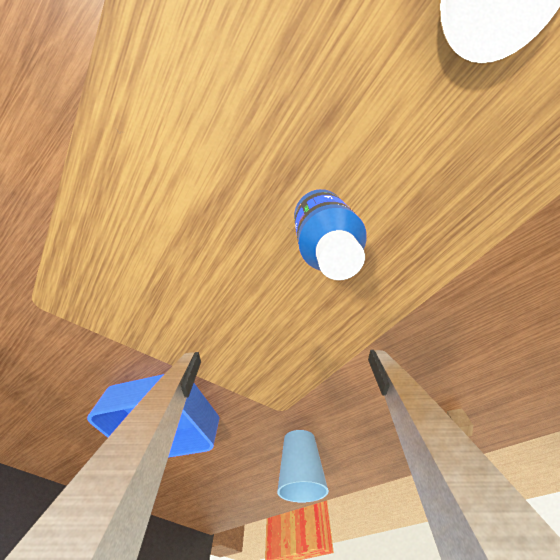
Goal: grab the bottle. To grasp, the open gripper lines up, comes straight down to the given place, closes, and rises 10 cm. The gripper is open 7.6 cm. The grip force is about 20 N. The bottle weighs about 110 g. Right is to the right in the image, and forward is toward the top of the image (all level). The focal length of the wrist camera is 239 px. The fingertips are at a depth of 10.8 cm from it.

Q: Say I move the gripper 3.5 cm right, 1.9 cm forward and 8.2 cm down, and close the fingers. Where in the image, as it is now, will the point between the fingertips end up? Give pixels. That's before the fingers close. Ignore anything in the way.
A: (332, 246)

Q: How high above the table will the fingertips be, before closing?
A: 7.8 cm

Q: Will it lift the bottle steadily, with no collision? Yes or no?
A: Yes
